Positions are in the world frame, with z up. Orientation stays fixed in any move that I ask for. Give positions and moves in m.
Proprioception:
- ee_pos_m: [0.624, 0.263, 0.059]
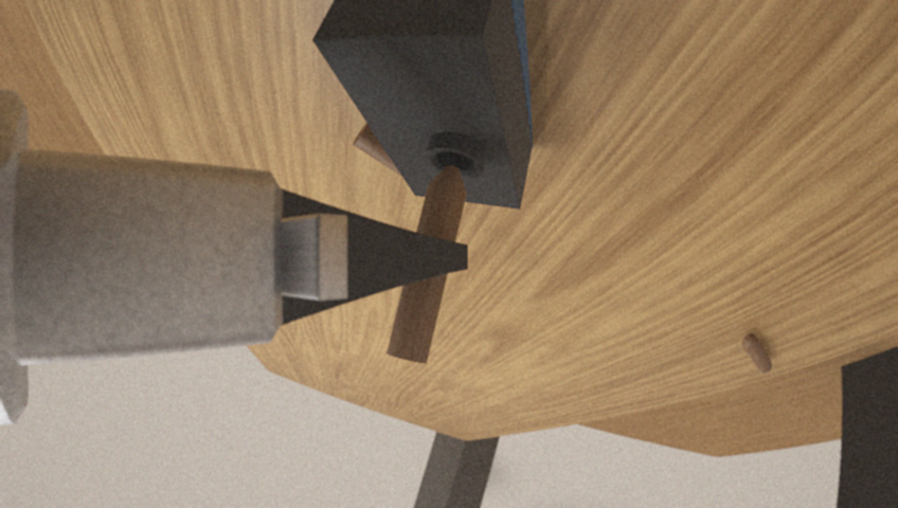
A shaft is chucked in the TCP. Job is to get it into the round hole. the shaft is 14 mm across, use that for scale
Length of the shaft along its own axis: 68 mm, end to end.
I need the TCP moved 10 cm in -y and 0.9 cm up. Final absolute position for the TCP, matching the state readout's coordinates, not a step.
[0.624, 0.163, 0.068]
